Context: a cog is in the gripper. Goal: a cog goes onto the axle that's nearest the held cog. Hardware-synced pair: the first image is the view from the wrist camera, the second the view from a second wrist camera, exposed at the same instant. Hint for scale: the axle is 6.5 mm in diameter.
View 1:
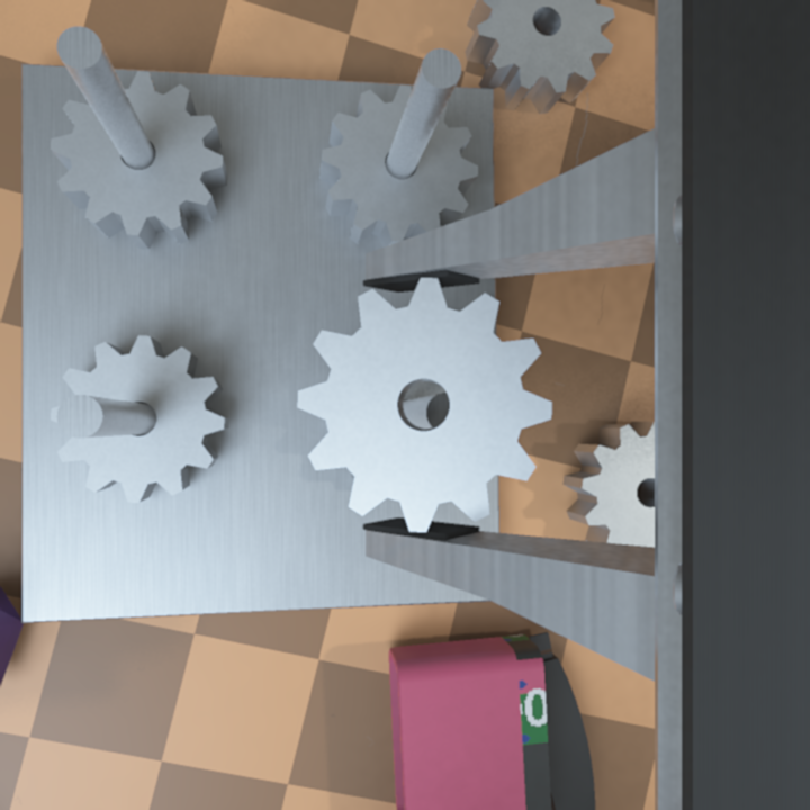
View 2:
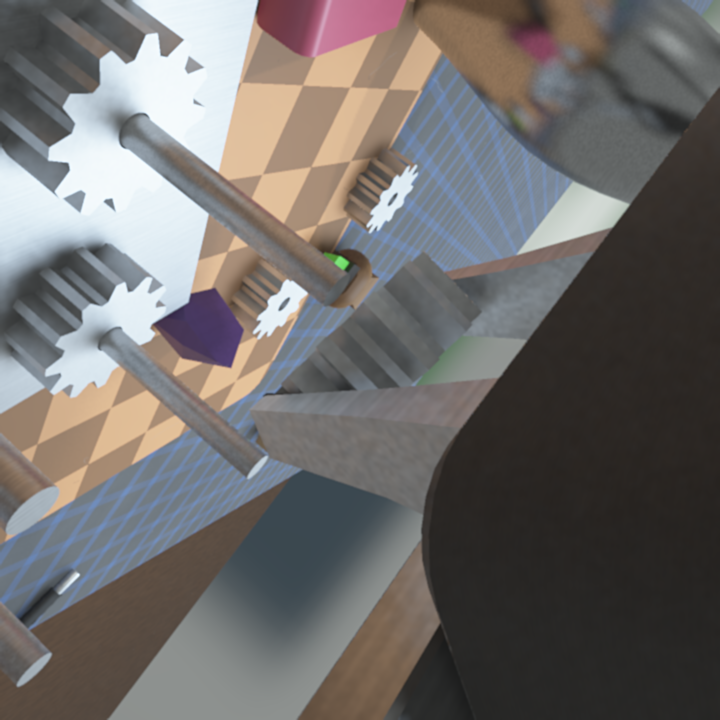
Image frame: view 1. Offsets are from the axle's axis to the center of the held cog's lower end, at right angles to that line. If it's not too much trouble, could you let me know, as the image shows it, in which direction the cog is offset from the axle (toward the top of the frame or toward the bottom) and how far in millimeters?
Toward the top of the frame, 1.1 mm
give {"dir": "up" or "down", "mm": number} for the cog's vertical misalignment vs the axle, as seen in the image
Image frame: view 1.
{"dir": "up", "mm": 1.1}
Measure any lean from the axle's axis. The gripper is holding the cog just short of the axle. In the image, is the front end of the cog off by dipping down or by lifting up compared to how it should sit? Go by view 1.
up
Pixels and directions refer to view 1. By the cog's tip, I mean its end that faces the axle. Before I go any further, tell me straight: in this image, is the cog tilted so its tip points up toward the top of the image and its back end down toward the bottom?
Yes
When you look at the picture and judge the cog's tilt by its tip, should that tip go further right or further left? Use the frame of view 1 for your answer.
The tip should go further left.
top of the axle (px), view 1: (446, 412)
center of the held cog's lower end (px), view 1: (426, 405)
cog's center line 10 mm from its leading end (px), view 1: (424, 405)
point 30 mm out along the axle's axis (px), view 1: (495, 408)
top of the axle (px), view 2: (336, 290)
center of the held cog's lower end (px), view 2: (346, 327)
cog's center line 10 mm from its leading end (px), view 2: (389, 372)
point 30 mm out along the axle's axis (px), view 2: (487, 409)
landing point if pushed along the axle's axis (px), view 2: (325, 310)
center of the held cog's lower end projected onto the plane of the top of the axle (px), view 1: (421, 405)
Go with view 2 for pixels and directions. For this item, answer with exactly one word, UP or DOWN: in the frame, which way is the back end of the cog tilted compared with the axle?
DOWN
